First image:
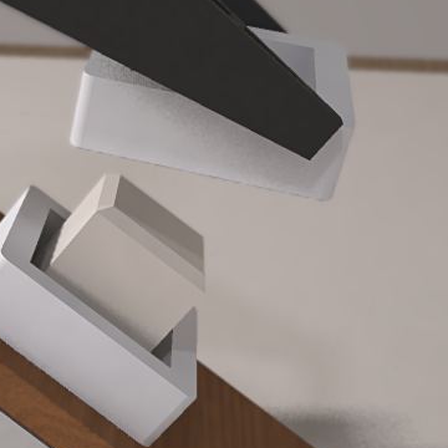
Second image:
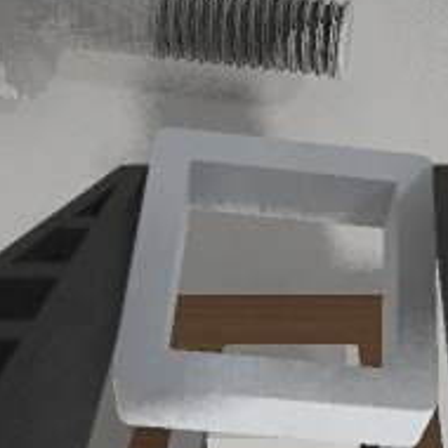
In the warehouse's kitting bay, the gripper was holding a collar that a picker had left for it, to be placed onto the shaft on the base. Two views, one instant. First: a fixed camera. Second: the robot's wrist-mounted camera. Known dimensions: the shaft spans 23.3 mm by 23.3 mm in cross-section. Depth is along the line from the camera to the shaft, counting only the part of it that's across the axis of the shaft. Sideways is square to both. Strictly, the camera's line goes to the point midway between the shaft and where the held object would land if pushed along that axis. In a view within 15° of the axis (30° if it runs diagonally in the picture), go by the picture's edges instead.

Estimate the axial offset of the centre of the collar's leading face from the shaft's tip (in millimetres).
18
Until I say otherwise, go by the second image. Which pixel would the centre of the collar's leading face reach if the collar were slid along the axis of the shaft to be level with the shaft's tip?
(284, 400)
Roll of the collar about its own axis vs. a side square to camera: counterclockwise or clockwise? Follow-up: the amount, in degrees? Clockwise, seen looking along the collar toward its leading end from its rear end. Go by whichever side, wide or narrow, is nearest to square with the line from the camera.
4° counterclockwise
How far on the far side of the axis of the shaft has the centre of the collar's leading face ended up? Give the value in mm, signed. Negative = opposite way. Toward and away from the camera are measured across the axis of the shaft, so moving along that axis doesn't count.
-5
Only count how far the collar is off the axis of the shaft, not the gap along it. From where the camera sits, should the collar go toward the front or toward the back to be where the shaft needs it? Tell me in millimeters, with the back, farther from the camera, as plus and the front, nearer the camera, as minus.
+5 mm
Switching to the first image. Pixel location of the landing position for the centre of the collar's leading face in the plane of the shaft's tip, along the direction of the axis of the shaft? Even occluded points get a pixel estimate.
(137, 204)
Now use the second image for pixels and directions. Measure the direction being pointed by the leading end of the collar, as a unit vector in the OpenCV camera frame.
[-0.13, 0.56, 0.82]
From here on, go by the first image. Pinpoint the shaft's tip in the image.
(160, 221)
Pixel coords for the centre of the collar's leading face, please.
(205, 126)
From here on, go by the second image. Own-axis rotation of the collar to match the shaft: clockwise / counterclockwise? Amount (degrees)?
0°
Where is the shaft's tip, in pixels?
(287, 379)
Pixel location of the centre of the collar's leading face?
(280, 303)
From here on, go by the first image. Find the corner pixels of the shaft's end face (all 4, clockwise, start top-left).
(120, 174), (203, 236), (203, 273), (113, 206)
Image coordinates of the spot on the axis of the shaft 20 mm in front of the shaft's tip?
(235, 136)
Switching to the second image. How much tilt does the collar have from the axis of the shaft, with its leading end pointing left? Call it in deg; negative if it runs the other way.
+6
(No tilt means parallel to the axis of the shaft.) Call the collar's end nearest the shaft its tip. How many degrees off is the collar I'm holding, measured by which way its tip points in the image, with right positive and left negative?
-6°
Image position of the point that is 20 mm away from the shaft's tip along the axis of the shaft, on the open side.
(283, 275)
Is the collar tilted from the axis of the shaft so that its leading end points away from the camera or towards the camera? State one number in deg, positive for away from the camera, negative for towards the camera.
+27
